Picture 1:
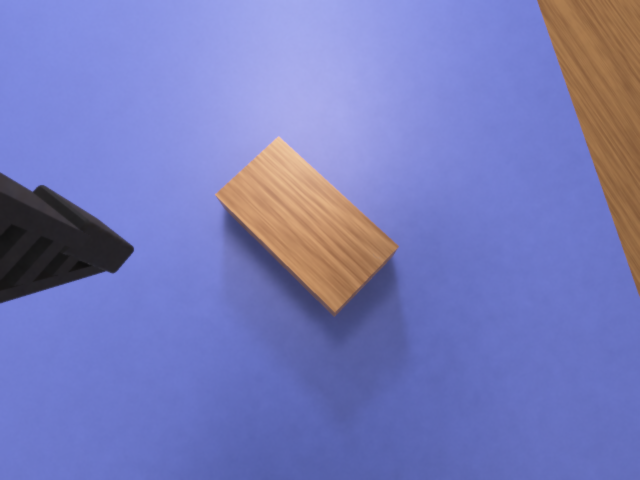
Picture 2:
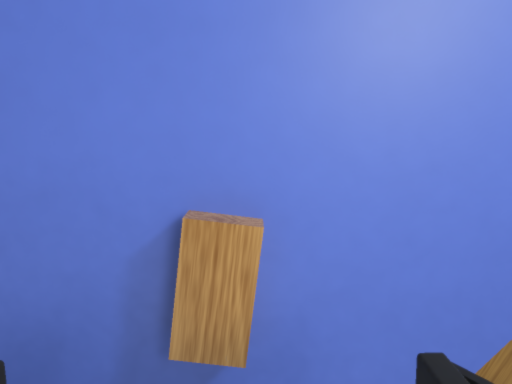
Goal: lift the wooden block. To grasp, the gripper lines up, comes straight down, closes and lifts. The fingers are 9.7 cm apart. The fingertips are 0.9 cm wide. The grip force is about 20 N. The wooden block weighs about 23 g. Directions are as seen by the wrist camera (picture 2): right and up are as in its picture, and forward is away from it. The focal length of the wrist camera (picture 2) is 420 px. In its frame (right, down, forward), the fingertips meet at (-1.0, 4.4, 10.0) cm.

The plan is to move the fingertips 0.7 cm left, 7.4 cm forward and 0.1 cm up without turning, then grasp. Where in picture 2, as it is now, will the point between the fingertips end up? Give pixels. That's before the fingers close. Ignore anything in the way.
(213, 296)

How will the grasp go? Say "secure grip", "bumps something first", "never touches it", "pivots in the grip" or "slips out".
never touches it
